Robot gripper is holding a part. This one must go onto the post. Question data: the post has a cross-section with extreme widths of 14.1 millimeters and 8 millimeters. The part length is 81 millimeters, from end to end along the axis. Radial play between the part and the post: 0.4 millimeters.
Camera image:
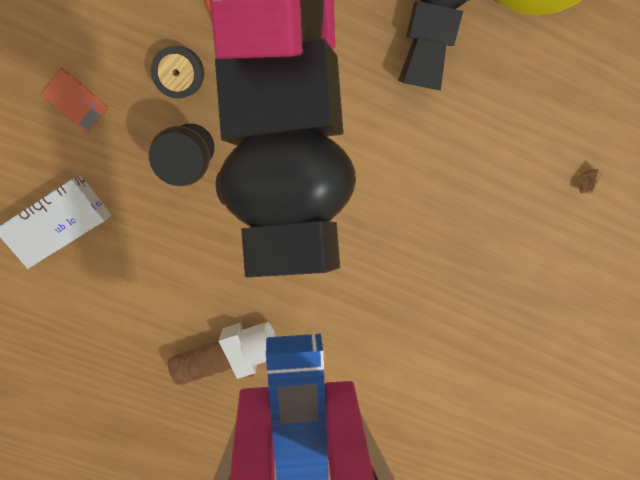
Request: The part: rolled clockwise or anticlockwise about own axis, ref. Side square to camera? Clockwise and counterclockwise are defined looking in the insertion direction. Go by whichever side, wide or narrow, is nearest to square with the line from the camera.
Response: clockwise

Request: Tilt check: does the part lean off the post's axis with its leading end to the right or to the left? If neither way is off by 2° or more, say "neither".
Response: neither

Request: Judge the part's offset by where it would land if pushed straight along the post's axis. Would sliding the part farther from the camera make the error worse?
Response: Yes

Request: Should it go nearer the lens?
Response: Yes

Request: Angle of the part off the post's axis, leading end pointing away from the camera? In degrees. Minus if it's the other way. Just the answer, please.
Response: -21.2

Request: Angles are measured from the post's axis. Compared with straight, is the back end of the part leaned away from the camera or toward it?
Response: Away from the camera

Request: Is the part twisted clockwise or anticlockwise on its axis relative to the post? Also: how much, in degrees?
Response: clockwise, 18.1°

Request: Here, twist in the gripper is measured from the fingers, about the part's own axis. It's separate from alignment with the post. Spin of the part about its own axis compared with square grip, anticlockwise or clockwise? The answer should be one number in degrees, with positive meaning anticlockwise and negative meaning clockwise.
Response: 1.4
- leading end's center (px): [293, 272]
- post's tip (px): [294, 343]
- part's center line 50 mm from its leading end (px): [278, 73]
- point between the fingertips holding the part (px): [282, 53]
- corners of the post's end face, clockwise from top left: [266, 337], [320, 333], [323, 350], [265, 354]
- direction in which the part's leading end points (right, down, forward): [0.08, 1.00, 0.00]
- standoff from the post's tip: 16.9 mm
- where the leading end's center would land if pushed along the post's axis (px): [297, 331]
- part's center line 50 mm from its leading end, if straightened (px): [281, 62]
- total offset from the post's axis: 5.8 mm
